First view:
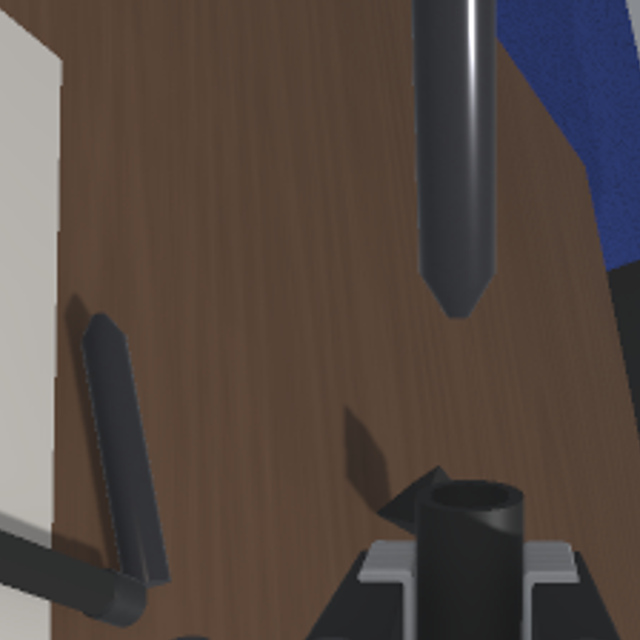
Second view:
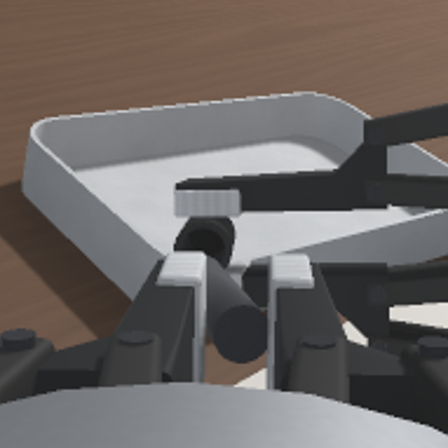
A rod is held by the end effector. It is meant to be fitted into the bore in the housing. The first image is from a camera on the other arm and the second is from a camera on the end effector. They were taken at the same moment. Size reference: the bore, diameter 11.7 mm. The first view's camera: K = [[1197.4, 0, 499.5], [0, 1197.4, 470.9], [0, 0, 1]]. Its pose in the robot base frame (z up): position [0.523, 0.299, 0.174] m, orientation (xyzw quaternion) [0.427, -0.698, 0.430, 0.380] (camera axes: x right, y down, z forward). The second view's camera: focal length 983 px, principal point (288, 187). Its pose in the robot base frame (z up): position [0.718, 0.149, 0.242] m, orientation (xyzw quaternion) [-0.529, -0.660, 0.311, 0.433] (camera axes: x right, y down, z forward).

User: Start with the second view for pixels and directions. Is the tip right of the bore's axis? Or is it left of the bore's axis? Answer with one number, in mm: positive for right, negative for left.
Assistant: 0
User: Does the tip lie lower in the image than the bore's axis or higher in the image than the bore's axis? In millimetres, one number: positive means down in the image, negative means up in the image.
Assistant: +2
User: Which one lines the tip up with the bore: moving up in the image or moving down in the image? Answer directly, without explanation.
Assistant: Up
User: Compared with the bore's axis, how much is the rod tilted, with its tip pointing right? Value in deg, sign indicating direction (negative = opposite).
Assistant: -10
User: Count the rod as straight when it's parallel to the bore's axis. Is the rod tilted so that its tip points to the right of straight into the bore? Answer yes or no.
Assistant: no
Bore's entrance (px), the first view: (469, 495)
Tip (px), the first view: (458, 315)
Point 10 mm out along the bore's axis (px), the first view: (470, 427)
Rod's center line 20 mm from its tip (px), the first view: (455, 166)
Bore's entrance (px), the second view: (202, 250)
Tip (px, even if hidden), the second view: (198, 272)
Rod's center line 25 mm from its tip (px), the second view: (212, 292)
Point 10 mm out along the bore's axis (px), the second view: (200, 255)
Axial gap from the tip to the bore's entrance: 26 mm
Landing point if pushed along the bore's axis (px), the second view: (204, 256)
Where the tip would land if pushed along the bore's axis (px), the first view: (458, 495)
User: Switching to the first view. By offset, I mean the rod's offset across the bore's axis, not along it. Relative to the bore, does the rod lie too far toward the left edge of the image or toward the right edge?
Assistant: It lies too far toward the left edge.
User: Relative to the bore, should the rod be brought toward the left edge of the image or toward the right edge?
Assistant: It should be brought toward the right edge.
